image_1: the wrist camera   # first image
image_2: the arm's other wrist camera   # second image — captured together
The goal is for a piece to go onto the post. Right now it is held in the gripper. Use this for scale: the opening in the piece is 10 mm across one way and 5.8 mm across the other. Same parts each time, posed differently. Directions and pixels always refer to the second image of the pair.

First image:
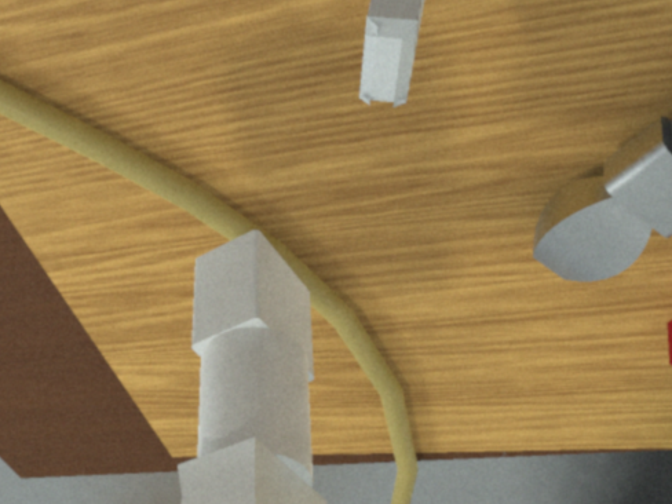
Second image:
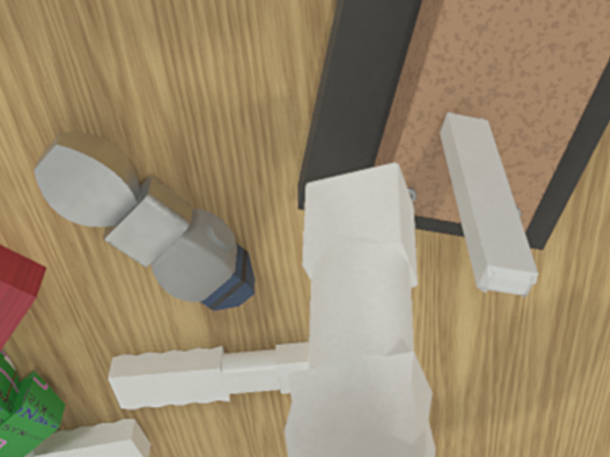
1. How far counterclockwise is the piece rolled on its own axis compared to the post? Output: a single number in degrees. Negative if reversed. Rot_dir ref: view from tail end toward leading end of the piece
31
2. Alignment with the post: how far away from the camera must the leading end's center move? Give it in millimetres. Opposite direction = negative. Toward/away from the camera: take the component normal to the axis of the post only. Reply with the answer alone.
26
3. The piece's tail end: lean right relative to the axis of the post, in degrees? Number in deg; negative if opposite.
-5
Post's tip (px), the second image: (508, 285)

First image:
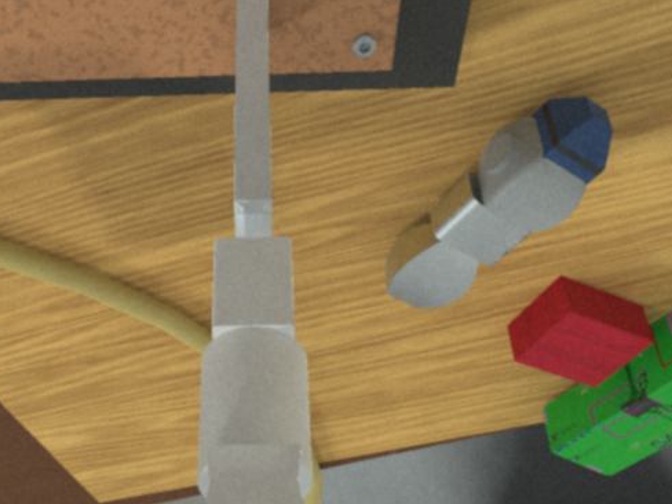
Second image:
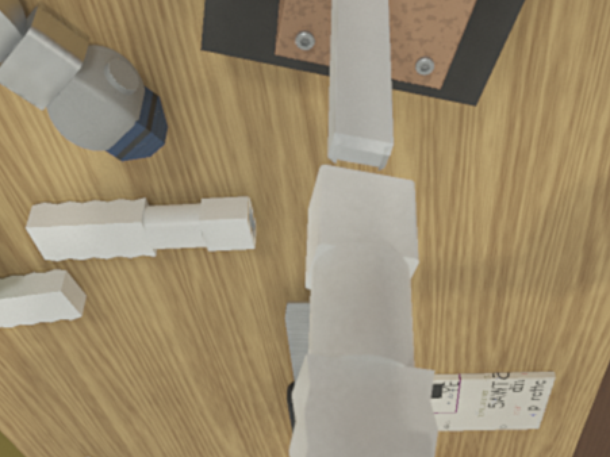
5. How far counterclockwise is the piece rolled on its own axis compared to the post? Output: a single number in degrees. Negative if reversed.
0
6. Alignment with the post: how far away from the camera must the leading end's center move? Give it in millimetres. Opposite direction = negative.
0
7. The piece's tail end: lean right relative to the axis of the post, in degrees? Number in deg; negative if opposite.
0
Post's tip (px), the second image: (360, 156)
